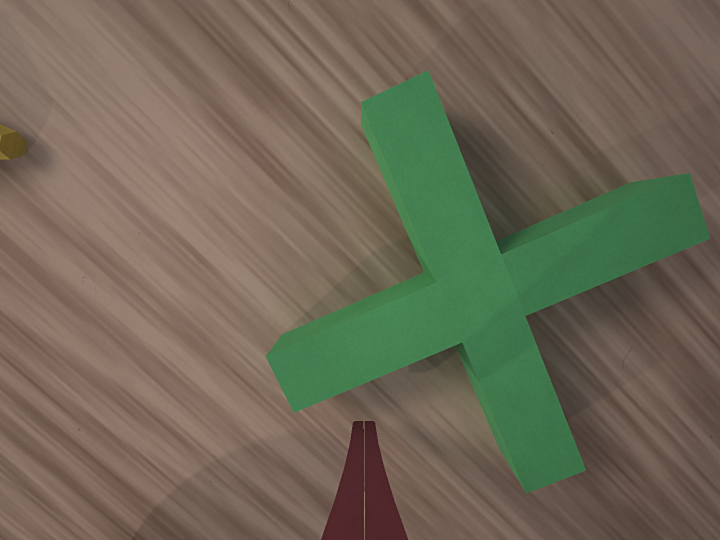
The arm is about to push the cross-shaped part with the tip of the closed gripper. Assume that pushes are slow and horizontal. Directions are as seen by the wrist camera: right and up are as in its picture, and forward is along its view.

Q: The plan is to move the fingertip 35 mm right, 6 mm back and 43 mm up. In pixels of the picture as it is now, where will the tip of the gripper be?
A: (470, 305)

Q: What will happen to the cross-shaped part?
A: It slides along with almost no turn.

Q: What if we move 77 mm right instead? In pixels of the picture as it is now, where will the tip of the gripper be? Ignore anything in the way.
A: (583, 426)
